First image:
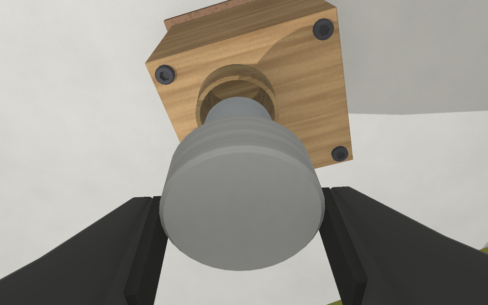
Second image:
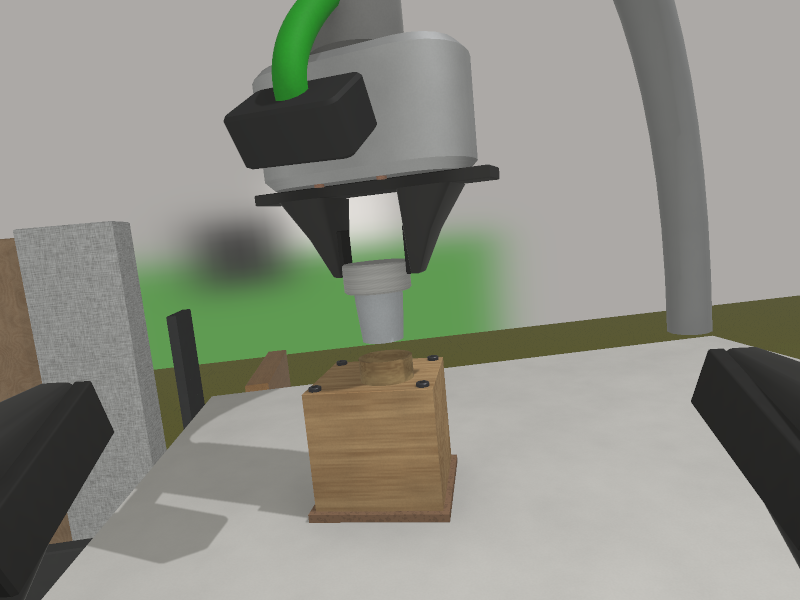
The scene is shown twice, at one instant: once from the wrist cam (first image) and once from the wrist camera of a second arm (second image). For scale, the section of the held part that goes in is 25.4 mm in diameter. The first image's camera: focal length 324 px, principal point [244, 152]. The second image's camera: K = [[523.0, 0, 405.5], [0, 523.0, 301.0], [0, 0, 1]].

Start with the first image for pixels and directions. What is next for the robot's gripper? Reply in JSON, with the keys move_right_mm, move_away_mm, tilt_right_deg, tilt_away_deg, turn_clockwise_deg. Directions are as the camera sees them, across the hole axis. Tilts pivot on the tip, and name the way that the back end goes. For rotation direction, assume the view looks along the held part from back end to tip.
{"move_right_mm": -0.1, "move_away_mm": 0.2, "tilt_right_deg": 0, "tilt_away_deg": 1, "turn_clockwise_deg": 0}
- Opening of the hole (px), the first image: [237, 116]
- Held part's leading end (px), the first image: [238, 128]
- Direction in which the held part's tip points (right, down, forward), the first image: [-0.04, -0.53, 0.85]
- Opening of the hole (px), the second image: [385, 356]
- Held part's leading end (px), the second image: [383, 339]
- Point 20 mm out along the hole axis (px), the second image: [381, 319]
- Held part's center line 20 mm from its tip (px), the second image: [379, 302]
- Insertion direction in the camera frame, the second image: [0.09, 0.99, 0.13]
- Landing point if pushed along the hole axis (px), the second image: [384, 356]
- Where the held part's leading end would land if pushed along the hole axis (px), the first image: [237, 115]
